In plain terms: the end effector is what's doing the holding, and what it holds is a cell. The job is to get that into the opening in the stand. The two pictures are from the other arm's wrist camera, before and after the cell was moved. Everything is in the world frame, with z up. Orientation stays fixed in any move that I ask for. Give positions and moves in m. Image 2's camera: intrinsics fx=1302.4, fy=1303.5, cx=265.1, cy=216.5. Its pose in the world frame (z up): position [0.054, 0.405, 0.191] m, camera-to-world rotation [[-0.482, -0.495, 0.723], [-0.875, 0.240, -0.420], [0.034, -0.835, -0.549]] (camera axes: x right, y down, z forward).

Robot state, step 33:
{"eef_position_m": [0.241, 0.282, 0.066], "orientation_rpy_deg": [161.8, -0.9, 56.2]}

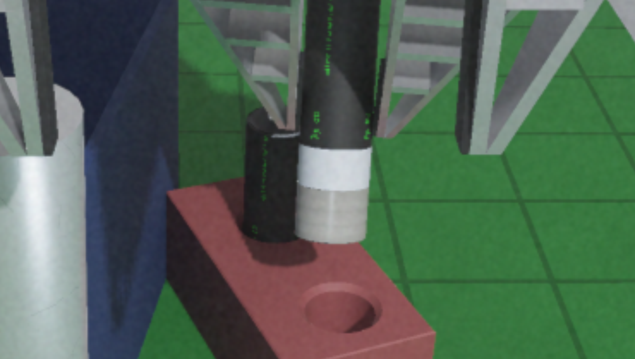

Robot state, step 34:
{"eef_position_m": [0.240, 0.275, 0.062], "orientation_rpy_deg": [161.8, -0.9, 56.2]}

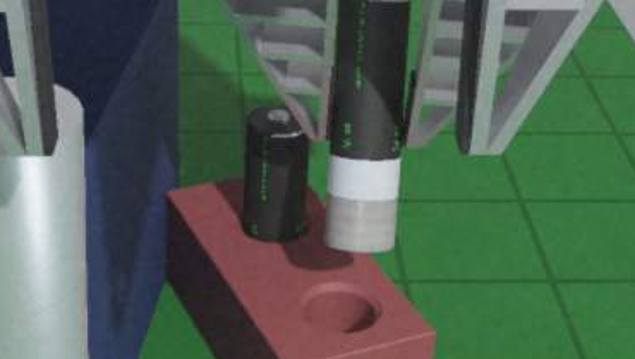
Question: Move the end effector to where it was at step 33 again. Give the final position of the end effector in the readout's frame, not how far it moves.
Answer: [0.241, 0.282, 0.066]
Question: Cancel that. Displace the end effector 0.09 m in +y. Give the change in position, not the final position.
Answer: [0.000, 0.090, 0.000]
